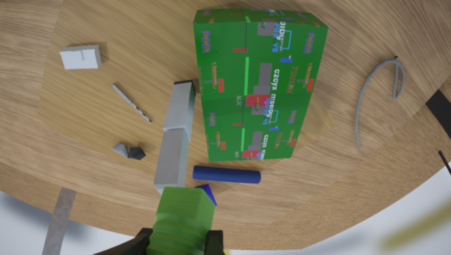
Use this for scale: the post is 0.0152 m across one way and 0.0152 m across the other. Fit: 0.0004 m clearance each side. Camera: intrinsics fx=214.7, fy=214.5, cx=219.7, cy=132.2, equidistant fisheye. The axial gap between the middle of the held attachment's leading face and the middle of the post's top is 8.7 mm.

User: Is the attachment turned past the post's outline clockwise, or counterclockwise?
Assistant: counterclockwise
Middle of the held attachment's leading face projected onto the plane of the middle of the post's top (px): (191, 182)
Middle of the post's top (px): (168, 193)

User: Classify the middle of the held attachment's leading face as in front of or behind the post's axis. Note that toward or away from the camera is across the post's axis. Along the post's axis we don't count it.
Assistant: In front

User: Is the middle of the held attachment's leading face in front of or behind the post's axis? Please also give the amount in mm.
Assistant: 16.2 mm in front
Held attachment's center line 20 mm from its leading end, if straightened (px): (188, 232)
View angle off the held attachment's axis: 68°

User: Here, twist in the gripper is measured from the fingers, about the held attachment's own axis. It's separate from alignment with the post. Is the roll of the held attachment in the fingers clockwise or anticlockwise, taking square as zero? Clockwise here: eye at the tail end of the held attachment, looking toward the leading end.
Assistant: Anticlockwise

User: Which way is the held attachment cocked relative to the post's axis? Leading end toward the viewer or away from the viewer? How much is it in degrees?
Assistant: 4° toward

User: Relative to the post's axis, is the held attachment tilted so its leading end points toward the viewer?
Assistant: Yes
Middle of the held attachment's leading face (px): (190, 196)
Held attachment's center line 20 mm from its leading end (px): (181, 232)

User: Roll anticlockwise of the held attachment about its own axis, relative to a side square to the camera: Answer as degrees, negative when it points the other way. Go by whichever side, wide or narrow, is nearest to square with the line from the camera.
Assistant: +28

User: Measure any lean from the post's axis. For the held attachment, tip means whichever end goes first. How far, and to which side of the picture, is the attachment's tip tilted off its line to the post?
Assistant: 9° to the right

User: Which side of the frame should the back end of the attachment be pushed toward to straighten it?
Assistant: Right
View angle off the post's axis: 64°
